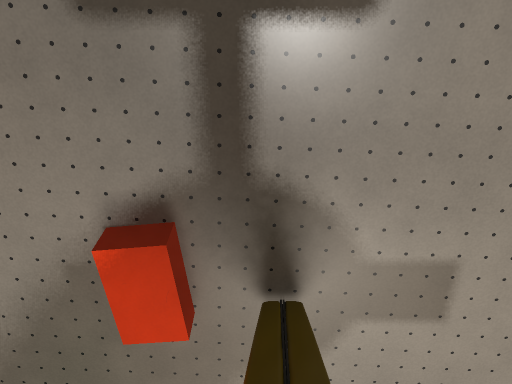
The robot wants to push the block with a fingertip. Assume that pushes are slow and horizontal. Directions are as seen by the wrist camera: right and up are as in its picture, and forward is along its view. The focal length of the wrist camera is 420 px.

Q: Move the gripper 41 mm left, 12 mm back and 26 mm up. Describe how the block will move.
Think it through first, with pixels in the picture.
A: The push goes from [282, 308] to [142, 229].
In the picture, it goes mostly left.
The center of mass is at [148, 284].
The push's line passes above the center of mass.
Pushing left, above the center of mass, turns it counterclockwise.
Answer: It slides, and turns counterclockwise by about 35° (seen from above).

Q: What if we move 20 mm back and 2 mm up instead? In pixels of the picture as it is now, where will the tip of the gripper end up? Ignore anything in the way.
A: [286, 323]

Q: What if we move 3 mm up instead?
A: [282, 298]
